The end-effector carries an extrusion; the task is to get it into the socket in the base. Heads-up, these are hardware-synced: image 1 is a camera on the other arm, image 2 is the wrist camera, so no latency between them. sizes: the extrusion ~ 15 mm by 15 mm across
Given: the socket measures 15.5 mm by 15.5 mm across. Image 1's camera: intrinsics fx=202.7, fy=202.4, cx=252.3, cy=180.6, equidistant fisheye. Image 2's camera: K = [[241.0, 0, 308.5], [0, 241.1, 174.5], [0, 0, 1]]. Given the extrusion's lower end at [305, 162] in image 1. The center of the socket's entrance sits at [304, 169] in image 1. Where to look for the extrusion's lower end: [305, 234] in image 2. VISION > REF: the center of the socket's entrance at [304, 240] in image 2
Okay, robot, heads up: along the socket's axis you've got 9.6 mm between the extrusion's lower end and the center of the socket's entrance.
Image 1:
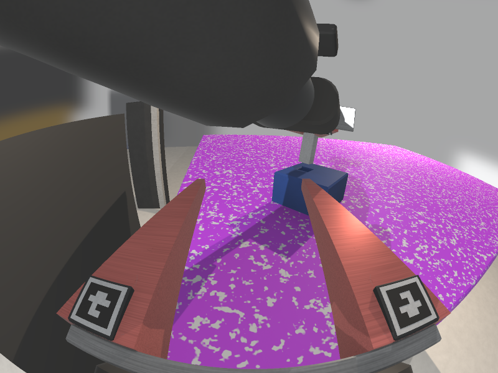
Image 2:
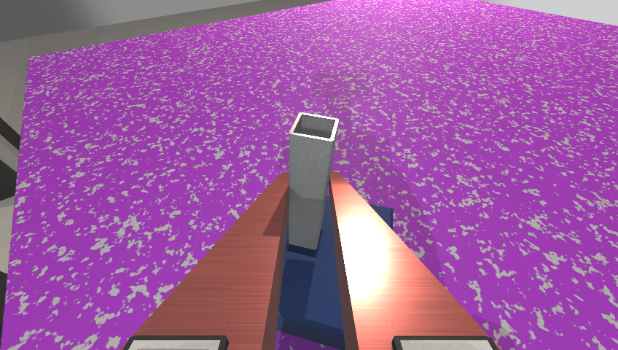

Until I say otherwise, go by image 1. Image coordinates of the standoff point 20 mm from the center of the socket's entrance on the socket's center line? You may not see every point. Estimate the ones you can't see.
[306, 153]
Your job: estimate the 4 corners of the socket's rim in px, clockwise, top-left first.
[296, 168], [302, 166], [312, 169], [307, 171]
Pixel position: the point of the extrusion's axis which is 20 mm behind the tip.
[308, 146]
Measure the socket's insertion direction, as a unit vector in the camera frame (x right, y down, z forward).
[-0.04, 0.94, 0.35]
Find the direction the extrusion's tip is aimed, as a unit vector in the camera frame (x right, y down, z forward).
[-0.13, 0.94, 0.33]
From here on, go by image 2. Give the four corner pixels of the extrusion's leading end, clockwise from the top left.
[295, 220], [321, 226], [316, 250], [288, 243]
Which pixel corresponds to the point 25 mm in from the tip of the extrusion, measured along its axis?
[308, 204]
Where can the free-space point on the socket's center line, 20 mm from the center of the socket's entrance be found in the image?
[303, 221]
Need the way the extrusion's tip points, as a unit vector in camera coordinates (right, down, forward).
[-0.06, 0.73, 0.68]
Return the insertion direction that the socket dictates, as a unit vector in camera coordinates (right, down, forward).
[0.00, 0.69, 0.73]
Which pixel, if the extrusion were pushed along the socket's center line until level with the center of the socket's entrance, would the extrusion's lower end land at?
[305, 243]
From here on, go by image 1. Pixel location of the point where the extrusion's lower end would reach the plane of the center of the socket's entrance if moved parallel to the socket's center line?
[304, 169]
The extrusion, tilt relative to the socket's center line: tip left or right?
Left
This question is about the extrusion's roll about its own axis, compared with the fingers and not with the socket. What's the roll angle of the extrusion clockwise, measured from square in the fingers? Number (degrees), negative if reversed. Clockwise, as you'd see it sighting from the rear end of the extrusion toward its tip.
12
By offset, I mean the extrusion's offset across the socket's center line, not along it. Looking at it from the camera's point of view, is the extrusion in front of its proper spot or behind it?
front
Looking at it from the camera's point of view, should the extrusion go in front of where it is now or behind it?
behind
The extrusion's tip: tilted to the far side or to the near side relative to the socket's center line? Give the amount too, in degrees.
3 degrees to the near side
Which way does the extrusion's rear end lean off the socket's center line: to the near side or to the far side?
Far side
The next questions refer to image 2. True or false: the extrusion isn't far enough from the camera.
True
